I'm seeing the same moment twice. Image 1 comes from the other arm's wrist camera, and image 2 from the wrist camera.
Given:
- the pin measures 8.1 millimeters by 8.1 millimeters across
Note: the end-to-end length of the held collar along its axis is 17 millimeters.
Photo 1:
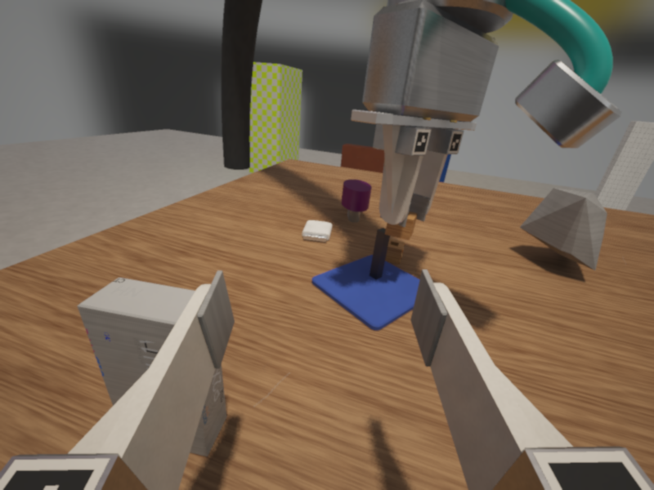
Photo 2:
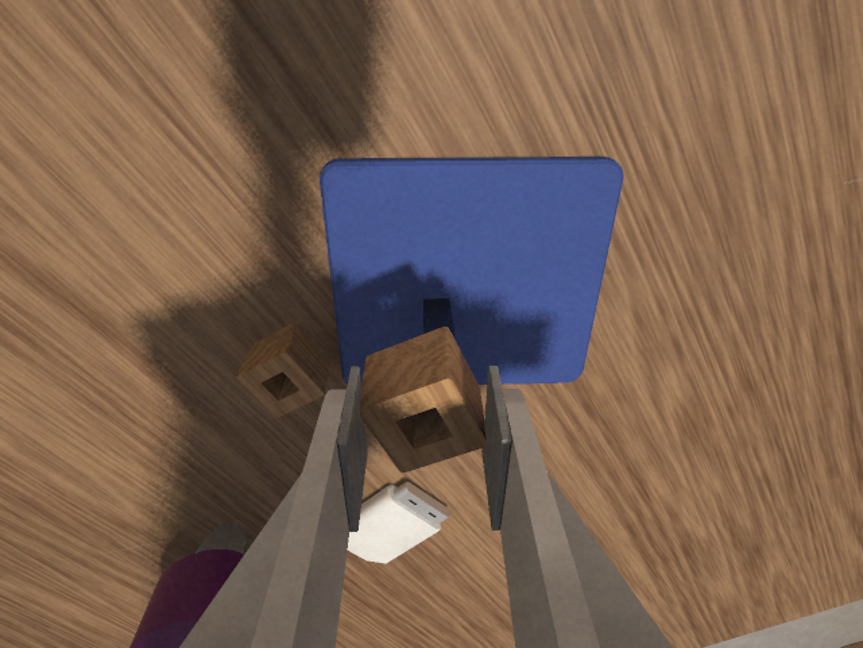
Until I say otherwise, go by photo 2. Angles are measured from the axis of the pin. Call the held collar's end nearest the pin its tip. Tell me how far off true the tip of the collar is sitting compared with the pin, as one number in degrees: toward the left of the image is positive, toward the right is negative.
-2°
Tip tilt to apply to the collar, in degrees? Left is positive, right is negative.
+2°
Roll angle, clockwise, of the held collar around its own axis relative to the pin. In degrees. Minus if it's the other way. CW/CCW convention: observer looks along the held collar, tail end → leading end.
-25
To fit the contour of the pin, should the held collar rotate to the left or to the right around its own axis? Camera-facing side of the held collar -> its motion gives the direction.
Right
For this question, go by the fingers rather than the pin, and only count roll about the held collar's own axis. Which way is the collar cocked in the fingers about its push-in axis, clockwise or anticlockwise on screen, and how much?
anticlockwise, 25°
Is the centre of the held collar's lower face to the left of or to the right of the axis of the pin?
Left
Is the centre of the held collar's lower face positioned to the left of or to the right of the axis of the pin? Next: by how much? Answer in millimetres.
4 mm left
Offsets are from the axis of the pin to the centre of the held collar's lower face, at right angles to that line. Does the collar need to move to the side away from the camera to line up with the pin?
Yes
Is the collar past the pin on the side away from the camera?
No
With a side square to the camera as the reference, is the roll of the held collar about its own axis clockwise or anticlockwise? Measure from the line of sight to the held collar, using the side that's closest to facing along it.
Anticlockwise
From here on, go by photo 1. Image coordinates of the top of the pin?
(384, 230)
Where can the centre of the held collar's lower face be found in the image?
(399, 233)
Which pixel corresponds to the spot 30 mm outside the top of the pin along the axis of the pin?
(390, 195)
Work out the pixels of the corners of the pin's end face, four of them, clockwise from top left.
(377, 229), (383, 227), (391, 231), (384, 233)
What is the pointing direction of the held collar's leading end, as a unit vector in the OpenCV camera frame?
[-0.10, 0.90, 0.42]
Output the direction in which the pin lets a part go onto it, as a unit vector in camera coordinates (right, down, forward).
[-0.09, 0.89, 0.45]
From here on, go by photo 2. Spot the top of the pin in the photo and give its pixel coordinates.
(446, 409)
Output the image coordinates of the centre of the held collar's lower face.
(424, 373)
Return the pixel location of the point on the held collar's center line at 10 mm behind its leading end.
(424, 403)
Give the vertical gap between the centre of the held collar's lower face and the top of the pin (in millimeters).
0
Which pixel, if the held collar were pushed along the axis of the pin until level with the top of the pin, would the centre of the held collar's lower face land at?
(424, 371)
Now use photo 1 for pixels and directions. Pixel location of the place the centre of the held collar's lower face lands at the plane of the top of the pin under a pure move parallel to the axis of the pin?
(399, 234)
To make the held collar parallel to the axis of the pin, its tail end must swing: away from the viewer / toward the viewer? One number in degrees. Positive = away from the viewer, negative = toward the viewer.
-2
